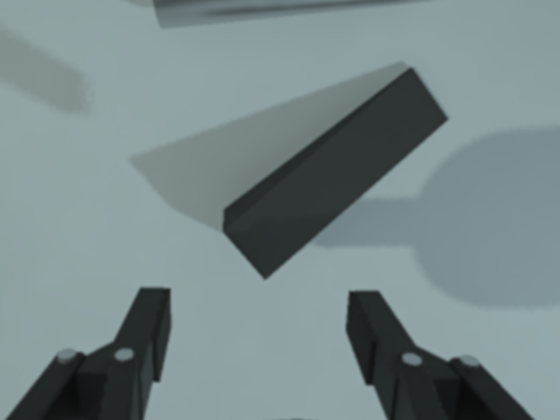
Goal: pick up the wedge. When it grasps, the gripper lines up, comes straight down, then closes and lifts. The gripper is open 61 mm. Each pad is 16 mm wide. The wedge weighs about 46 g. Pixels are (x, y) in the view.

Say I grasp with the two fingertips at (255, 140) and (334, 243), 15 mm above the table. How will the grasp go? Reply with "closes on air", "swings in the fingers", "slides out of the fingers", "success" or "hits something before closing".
success
